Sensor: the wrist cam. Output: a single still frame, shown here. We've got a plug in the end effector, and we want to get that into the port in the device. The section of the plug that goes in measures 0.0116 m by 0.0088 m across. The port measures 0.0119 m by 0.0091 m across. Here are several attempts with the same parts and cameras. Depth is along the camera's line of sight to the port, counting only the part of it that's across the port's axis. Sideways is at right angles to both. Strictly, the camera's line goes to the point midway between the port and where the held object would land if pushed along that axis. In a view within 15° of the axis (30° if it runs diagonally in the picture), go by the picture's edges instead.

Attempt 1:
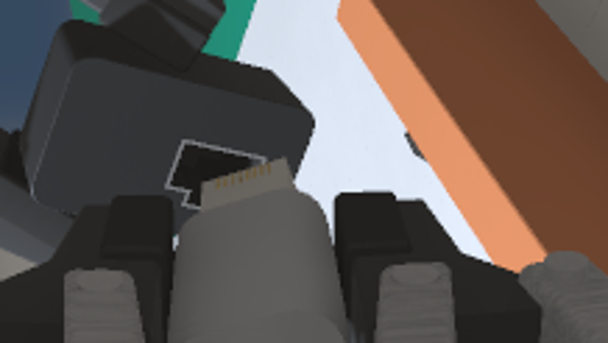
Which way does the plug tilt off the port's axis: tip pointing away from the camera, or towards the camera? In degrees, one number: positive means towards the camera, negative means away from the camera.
-9.8
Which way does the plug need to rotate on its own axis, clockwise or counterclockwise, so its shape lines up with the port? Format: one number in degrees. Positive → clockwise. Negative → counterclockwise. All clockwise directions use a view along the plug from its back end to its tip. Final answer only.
38.6
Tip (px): (251, 190)
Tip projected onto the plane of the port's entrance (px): (232, 162)
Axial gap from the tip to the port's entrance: 0.9 cm

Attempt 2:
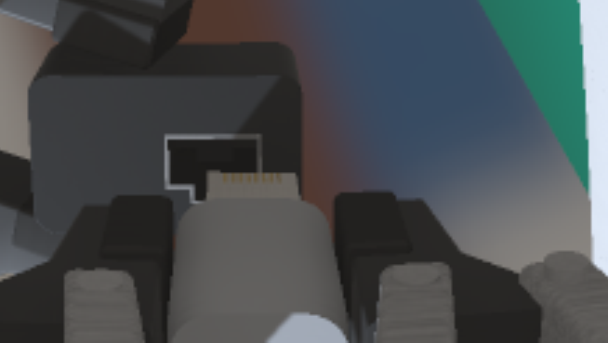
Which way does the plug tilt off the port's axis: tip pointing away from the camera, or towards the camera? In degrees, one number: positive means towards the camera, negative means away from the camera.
0.0
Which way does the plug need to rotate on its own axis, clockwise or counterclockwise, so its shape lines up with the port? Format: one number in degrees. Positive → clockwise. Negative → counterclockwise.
-1.7
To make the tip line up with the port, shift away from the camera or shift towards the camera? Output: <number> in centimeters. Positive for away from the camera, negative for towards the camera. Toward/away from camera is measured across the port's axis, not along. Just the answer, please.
-0.4
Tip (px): (251, 194)
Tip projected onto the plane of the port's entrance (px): (251, 191)
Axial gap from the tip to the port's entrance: 0.1 cm

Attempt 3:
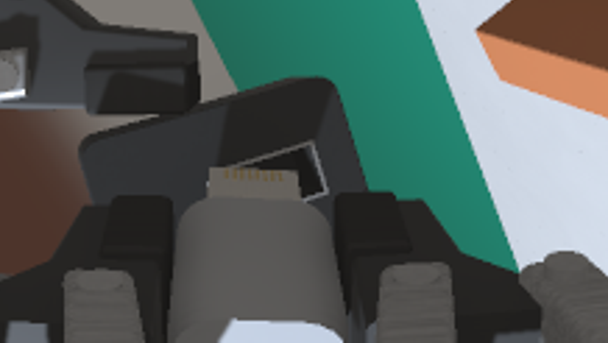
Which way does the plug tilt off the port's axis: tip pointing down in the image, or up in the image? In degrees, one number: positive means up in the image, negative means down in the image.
18.8
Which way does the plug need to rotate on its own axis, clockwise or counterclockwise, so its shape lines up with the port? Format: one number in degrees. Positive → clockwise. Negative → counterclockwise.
-18.6
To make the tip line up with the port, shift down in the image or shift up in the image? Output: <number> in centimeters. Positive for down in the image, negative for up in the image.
-0.1
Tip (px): (251, 190)
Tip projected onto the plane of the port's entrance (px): (248, 189)
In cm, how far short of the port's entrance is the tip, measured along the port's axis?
Can't tell exactly when looking along the axis: roughly 0 to 1.3 cm. A side view would settle it.

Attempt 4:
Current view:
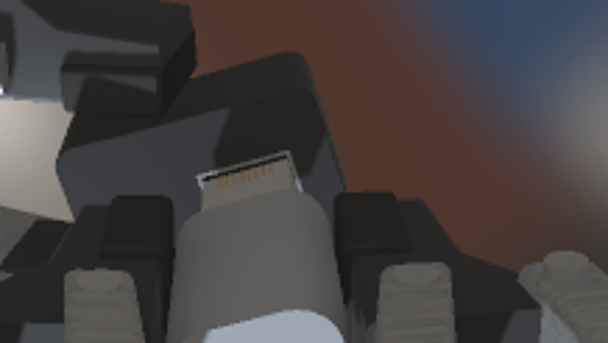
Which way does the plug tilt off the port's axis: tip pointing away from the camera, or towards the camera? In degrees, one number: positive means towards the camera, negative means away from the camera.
-0.2
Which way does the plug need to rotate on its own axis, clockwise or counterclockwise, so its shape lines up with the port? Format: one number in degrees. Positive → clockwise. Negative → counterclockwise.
0.0
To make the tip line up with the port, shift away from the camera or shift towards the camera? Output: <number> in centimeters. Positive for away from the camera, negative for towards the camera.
0.0
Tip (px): (252, 191)
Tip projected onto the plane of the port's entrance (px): (252, 187)
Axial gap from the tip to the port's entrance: 0.1 cm

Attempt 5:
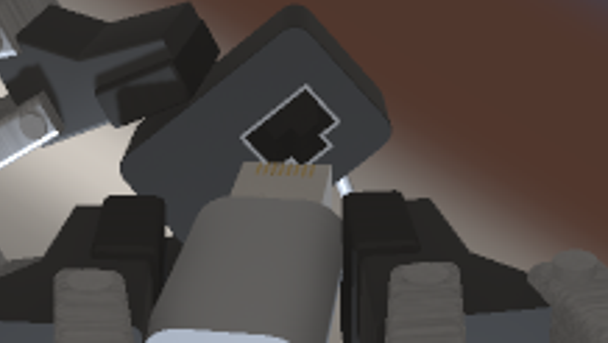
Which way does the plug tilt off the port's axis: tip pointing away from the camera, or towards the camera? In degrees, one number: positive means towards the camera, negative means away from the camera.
6.6
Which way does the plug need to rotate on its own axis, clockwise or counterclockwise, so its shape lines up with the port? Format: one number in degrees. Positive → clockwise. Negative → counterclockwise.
-39.9
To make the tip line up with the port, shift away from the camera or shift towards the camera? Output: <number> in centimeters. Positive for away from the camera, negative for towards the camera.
-0.2
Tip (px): (288, 184)
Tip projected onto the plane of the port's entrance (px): (288, 142)
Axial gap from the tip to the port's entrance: 1.8 cm

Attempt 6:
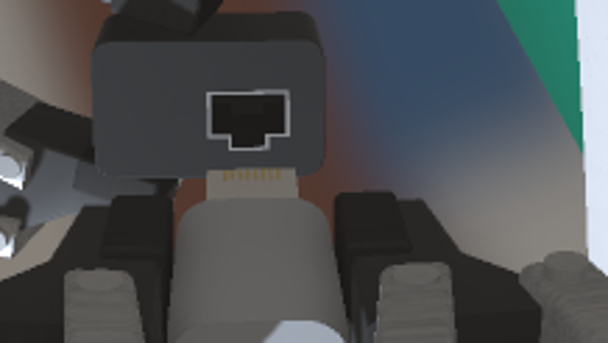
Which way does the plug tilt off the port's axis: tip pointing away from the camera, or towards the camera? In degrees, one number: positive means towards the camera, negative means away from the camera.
0.0
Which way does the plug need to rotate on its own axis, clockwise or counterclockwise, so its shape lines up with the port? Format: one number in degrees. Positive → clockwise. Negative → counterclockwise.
0.0
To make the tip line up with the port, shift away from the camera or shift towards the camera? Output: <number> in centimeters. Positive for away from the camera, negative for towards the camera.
0.0
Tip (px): (251, 190)
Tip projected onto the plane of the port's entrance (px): (248, 114)
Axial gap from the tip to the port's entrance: 3.0 cm

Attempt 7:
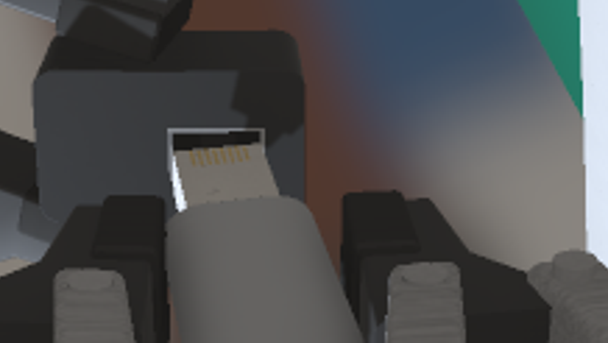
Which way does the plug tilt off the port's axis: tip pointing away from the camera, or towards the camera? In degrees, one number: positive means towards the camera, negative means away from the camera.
9.7
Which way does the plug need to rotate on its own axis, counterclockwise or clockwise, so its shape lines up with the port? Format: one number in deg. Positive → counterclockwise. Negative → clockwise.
0.0
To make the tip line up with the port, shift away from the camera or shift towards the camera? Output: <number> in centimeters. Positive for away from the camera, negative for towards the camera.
0.0
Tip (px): (216, 166)
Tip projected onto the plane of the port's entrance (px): (216, 154)
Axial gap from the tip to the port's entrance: 0.4 cm

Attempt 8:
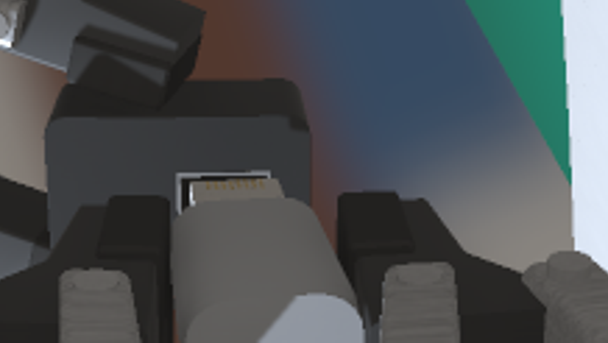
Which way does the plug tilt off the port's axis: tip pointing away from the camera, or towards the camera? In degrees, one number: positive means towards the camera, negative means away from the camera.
-4.2
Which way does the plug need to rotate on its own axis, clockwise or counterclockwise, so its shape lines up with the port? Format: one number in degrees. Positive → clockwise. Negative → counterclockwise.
0.0
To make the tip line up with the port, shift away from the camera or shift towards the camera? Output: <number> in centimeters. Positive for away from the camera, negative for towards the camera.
0.2
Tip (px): (233, 202)
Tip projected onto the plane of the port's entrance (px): (233, 187)
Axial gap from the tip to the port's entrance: 0.5 cm
